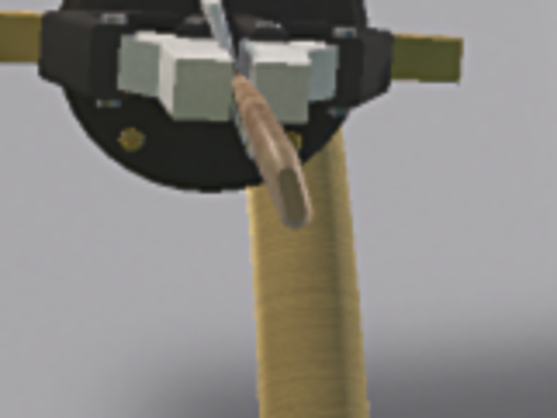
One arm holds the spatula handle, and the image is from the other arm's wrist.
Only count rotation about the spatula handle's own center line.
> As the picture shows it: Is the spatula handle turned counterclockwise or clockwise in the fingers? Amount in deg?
19° counterclockwise
